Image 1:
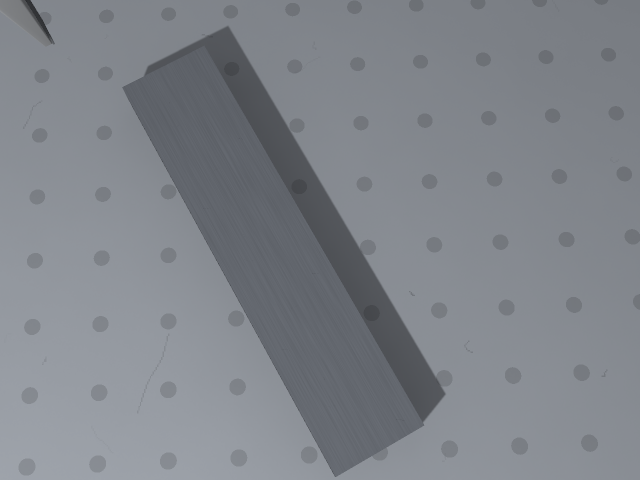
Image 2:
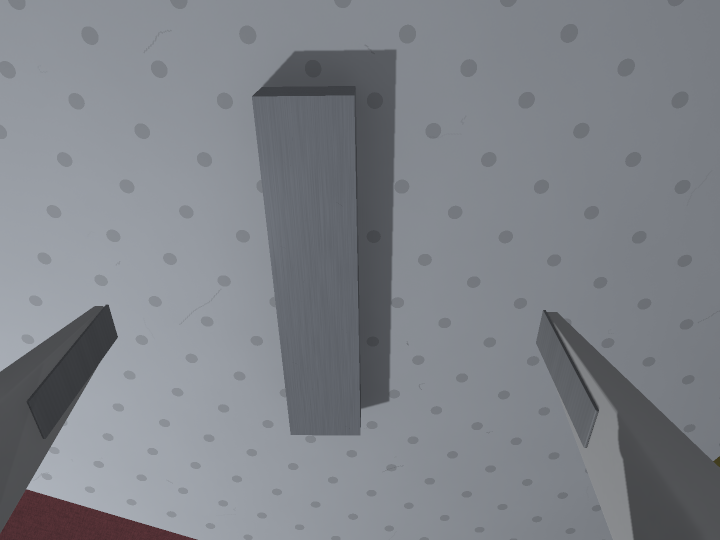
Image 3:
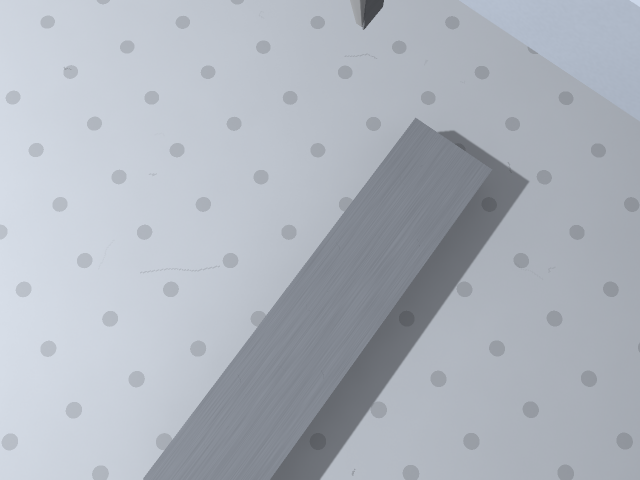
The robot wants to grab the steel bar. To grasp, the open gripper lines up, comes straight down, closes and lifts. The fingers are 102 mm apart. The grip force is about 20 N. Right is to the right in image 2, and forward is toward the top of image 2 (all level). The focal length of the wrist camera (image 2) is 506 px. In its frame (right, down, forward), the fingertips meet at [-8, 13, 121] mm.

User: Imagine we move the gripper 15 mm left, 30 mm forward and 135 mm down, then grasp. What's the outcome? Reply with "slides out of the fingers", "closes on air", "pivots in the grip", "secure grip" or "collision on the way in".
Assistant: pivots in the grip
